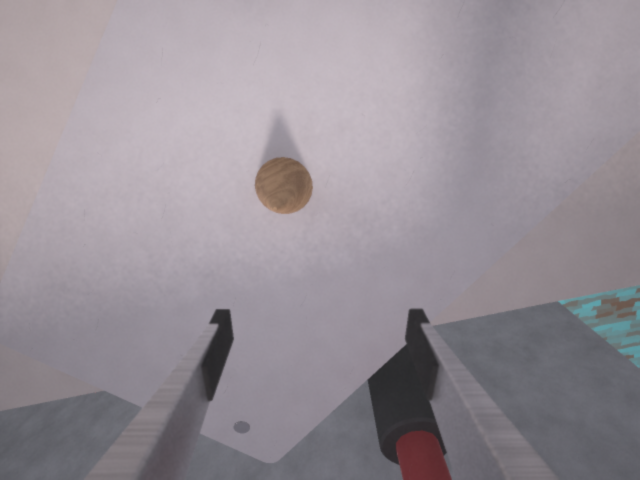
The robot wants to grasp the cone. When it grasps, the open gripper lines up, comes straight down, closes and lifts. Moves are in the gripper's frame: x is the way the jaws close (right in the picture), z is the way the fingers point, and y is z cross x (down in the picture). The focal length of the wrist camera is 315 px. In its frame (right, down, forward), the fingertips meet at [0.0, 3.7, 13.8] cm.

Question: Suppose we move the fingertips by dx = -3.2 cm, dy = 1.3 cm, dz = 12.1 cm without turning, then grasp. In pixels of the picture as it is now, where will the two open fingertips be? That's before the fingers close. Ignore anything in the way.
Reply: [230, 239] and [325, 240]

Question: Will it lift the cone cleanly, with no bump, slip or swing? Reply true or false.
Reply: false

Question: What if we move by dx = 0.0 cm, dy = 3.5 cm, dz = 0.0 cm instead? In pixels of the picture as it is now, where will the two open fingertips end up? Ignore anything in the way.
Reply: [240, 383] and [398, 383]

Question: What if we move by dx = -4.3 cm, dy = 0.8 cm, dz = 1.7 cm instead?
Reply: [155, 315] and [308, 315]
